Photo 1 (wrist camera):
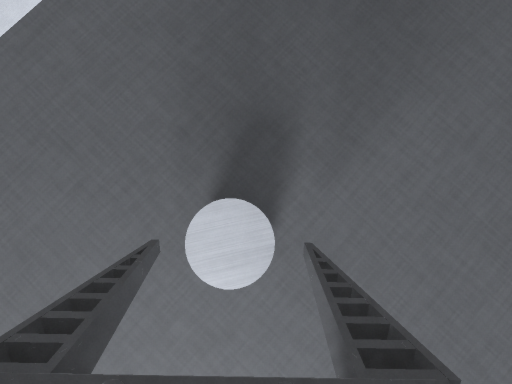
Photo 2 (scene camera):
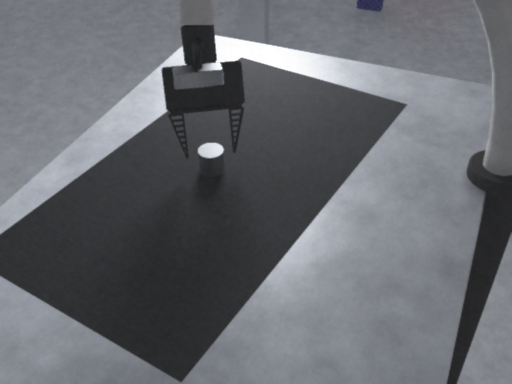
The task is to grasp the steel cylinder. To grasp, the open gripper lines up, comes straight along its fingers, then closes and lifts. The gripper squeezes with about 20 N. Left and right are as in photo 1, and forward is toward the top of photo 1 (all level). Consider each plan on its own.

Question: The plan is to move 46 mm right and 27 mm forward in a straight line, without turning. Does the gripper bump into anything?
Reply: Yes

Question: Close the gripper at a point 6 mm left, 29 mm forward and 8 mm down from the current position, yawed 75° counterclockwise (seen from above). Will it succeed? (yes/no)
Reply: no

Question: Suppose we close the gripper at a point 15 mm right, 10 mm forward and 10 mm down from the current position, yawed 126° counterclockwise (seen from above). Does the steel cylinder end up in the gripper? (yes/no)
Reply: no

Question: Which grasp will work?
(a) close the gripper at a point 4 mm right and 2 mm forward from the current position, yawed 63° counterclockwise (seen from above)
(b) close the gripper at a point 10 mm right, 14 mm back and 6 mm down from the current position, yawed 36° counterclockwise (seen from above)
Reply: (a)

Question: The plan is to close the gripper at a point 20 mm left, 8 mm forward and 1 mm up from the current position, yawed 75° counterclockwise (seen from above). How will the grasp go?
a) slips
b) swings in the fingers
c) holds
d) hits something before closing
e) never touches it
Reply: a

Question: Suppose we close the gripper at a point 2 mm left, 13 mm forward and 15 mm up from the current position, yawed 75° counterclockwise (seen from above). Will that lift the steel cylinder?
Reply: No.

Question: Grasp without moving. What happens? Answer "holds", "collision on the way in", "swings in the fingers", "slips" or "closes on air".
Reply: holds

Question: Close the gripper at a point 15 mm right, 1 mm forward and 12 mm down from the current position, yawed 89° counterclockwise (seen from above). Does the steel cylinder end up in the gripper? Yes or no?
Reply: No

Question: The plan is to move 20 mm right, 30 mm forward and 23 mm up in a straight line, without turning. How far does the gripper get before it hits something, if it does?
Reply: All the way

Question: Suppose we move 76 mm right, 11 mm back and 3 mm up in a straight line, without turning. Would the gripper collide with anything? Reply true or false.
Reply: true

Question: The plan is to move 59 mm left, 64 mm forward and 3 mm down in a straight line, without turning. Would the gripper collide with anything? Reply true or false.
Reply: true
